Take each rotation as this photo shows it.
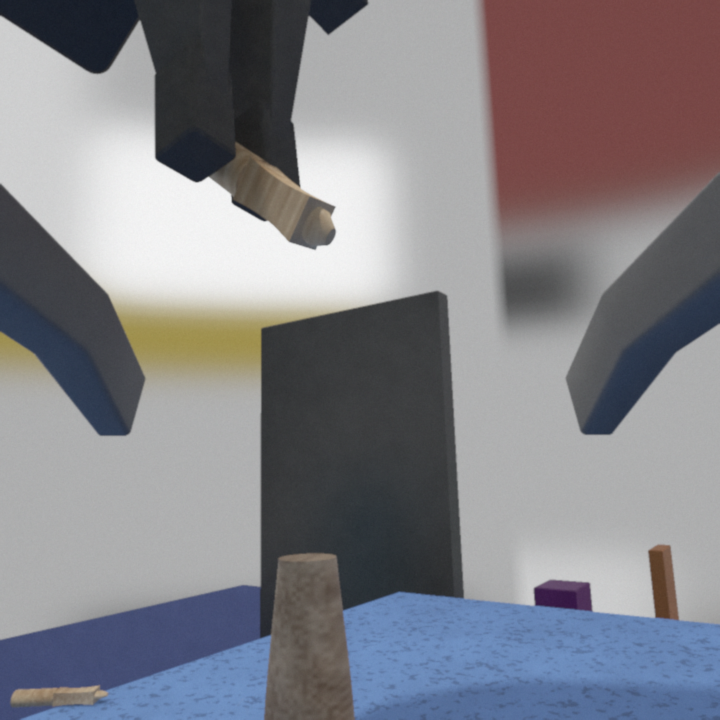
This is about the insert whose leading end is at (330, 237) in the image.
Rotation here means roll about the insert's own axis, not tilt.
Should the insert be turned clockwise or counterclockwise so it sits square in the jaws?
clockwise
